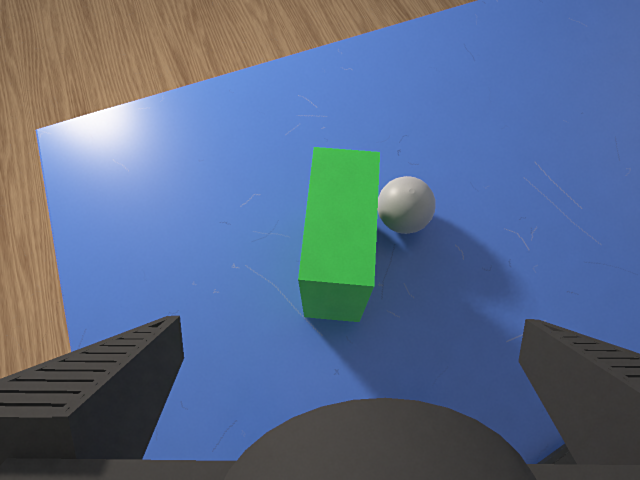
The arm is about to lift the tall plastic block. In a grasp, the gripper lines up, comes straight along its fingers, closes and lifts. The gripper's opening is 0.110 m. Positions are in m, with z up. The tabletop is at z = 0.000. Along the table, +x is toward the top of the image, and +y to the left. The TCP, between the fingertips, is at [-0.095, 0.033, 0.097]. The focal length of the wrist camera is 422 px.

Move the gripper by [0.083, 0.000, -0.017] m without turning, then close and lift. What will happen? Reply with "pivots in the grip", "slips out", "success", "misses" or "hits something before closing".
misses
